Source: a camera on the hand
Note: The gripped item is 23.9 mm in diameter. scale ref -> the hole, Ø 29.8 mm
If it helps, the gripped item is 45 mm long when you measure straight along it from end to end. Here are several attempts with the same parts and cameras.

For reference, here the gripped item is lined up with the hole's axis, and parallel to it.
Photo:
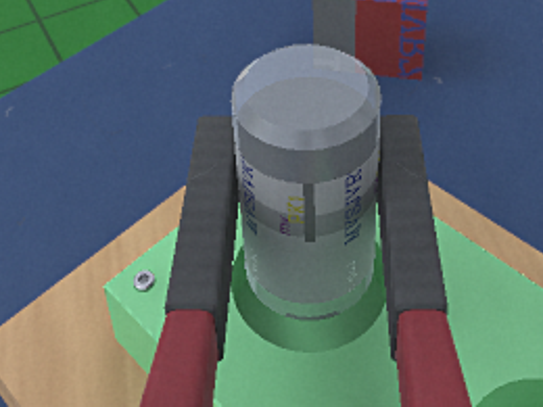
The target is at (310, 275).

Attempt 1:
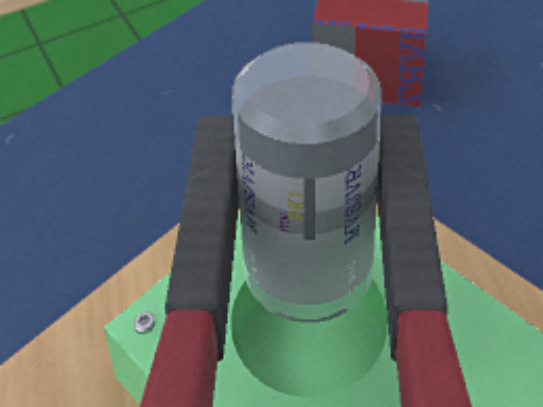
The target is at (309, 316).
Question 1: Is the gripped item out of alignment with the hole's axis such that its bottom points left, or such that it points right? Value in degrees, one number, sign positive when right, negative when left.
0

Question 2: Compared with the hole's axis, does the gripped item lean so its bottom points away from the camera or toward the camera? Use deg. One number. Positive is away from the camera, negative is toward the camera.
-2
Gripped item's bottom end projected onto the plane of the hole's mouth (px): (309, 304)

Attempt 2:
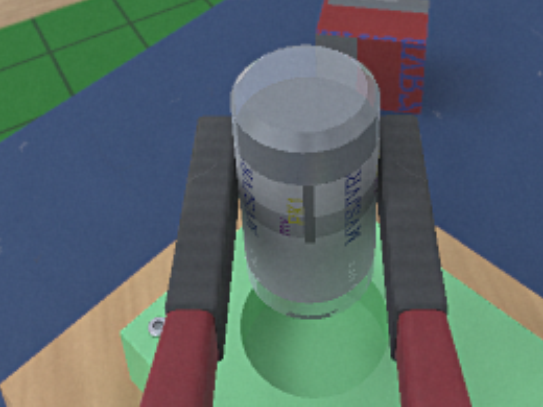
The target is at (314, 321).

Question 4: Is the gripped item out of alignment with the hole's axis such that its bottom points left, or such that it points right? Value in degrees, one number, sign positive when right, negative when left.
0

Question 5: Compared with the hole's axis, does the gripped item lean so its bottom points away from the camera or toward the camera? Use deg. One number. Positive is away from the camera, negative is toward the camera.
0
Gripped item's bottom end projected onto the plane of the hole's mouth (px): (312, 323)

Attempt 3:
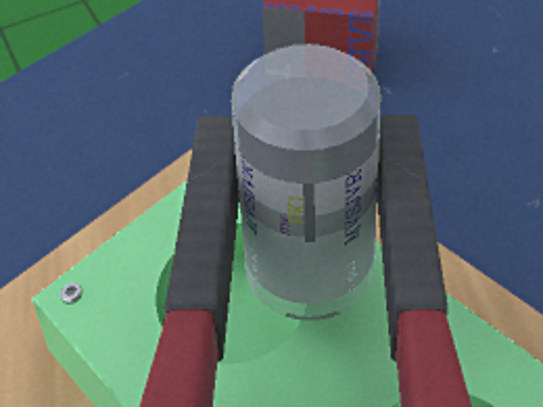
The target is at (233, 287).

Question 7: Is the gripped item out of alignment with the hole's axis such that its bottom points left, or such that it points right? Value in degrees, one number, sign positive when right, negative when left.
0

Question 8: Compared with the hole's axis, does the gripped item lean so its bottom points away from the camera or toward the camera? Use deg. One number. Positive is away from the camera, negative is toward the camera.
0
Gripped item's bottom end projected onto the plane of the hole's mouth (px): (310, 293)

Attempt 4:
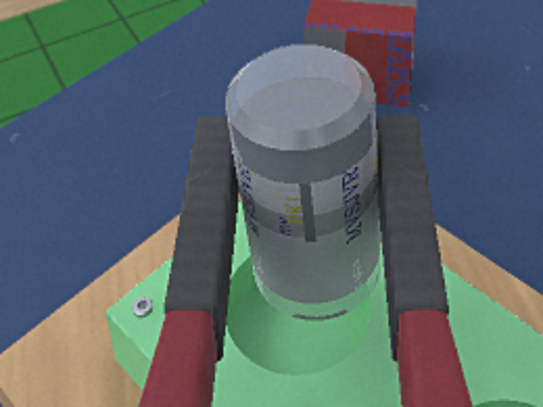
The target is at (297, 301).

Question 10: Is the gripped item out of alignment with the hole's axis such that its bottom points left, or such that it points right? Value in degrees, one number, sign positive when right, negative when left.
3

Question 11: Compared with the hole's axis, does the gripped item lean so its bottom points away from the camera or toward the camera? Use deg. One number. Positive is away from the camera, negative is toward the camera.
0
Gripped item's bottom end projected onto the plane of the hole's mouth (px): (318, 321)

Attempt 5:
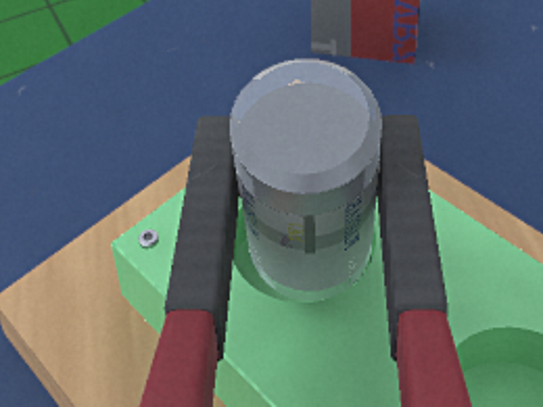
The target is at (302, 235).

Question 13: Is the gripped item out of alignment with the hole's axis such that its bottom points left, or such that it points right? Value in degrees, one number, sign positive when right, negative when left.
1

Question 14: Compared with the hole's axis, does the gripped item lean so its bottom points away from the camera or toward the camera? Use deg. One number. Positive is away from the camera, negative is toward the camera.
14
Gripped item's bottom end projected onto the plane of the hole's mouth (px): (310, 256)

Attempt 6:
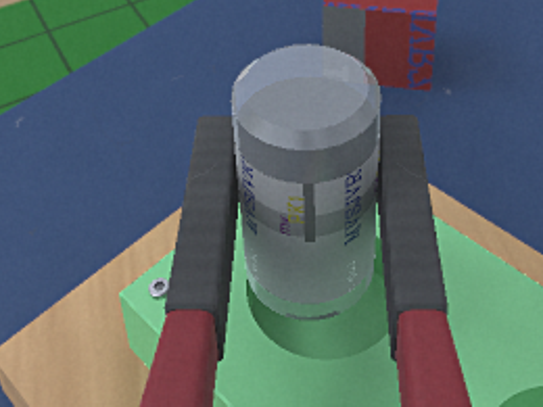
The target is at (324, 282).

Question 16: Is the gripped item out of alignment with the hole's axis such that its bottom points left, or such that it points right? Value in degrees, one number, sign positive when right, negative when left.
0

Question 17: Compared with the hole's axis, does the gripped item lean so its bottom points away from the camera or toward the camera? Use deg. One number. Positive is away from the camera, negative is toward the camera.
1
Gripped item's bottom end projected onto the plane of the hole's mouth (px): (310, 281)

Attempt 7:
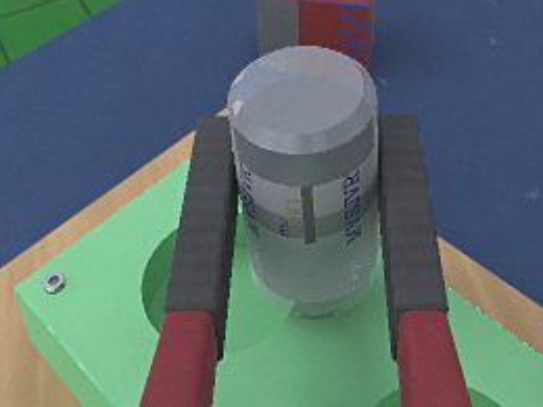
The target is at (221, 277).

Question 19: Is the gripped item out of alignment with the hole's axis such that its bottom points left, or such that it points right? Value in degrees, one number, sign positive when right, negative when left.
2

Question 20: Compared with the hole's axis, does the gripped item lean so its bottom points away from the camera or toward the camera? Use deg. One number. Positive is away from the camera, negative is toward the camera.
1
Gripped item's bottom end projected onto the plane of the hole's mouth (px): (315, 271)
